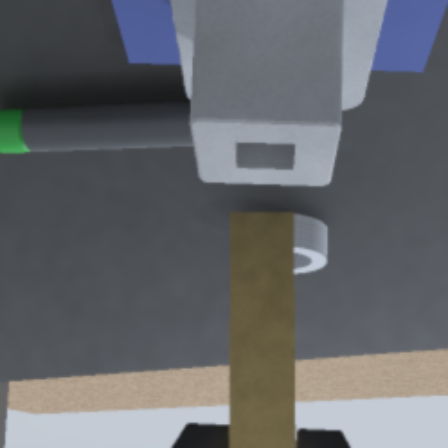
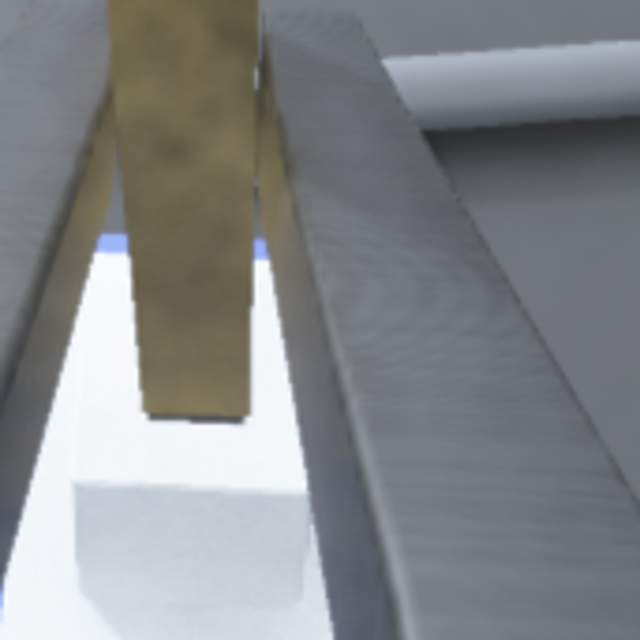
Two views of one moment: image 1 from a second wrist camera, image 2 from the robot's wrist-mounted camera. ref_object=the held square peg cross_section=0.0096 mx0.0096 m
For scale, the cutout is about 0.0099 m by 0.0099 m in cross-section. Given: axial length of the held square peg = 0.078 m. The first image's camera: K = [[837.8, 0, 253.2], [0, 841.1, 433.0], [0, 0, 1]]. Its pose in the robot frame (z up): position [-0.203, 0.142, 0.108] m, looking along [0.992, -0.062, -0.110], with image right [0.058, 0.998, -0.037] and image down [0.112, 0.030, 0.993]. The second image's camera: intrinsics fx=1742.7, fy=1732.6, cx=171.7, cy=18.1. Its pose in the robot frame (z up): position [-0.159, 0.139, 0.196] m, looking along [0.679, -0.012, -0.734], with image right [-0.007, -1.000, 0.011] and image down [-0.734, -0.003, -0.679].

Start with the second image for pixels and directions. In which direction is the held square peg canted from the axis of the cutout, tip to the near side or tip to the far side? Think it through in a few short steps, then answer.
Tip at (198, 366)
30 mm back along its center line: (192, 169)
If it were straight, that would be at (207, 158)
The difference has a component of 11.1 px to the near side
At about 10.32 px/mm, that's 11.1 / 10.32 = 1.1 mm
Its back end leans asin(1.1 / 30) = 2° that way, so its tip points to the far side
Final answer: Far side
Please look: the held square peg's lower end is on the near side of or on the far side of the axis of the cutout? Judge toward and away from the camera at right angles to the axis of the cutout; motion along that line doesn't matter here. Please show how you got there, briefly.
The second image: tip at (198, 366), cutout at (197, 378)
The first image: tip at (262, 224), cutout at (264, 156)
Let g be the gap along the axis, d the offset away from the second image's camera, and s the offset to the right in the second image
s ≈ 0.0 mm
In the second image it looks 1.1 mm out along the axis: 0.52 g + 0.86 d = 1.1
In the first image it looks 10.1 mm out along the axis: 0.91 g + 0.42 d = 10.1
Solving: g = 14.6 mm, d = -7.5 mm
Final answer: Near side
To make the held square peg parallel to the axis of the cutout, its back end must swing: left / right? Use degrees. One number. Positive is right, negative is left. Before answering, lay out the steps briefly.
Tip at (198, 366)
30 mm back along its center line: (192, 169)
If it were straight, that would be at (207, 158)
The difference has a component of 14.4 px left
At about 13.13 px/mm, that's 14.4 / 13.13 = 1.1 mm
Its back end leans asin(1.1 / 30) = 2° that way, so its tip points right
Final answer: 2
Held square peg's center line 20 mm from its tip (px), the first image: (262, 349)
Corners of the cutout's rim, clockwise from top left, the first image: (234, 142), (295, 144), (293, 169), (236, 168)
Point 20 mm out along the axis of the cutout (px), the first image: (260, 273)
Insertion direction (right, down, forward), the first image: [0.04, -0.99, 0.11]
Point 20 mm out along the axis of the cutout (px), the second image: (202, 262)
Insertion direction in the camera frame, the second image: [-0.01, 0.68, 0.73]
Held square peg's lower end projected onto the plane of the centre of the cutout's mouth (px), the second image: (195, 447)
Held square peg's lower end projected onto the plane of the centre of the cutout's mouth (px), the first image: (265, 135)
